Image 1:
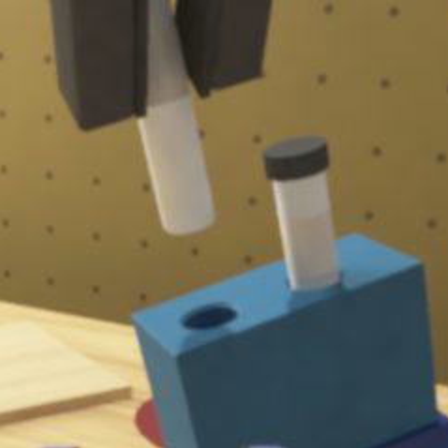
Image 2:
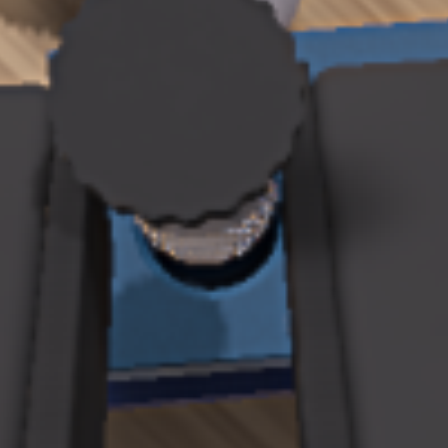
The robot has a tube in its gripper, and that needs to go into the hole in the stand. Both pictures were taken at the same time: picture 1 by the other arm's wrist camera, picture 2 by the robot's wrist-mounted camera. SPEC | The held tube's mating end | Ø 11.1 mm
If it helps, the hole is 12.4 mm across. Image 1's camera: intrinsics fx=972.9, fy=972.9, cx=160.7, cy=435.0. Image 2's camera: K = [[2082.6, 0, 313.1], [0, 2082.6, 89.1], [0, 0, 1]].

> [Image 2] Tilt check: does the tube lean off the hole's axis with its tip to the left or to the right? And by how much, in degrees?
0 degrees
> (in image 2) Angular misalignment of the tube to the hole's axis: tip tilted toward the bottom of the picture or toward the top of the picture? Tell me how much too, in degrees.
0 degrees
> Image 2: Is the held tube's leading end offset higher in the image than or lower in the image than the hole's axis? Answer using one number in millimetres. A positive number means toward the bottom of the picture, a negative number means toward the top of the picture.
-0.2
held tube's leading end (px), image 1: (190, 225)
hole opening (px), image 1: (210, 315)
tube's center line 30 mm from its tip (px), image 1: (158, 80)
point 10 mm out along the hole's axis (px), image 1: (201, 274)
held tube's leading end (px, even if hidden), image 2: (204, 193)
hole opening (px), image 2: (211, 219)
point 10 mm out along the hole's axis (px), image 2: (208, 209)
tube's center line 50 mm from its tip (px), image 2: (178, 101)
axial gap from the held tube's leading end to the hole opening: 21.2 mm
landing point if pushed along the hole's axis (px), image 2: (211, 217)
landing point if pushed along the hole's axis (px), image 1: (209, 315)
